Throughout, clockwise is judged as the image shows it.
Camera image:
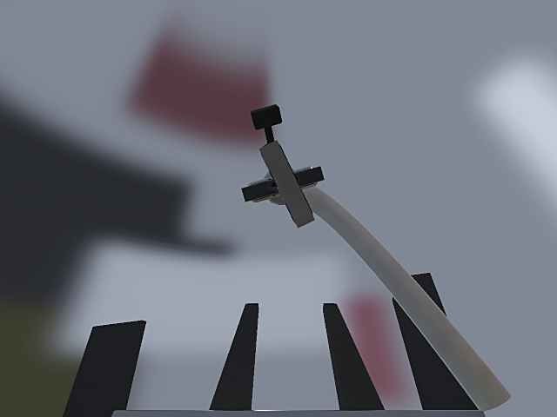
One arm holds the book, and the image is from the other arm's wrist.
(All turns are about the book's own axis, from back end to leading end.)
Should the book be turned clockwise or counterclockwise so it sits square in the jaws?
Clockwise
